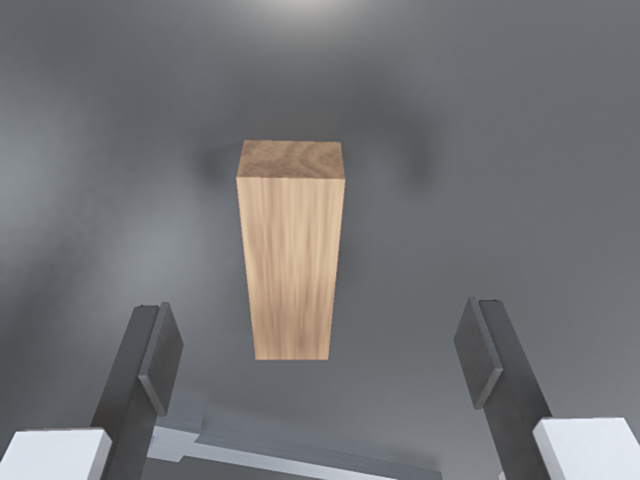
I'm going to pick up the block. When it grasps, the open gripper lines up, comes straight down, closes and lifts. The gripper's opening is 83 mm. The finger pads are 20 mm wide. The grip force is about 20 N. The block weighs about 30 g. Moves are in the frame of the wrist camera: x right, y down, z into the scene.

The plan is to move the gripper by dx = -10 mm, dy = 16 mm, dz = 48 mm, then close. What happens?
It's held firmly, and lifts cleanly.
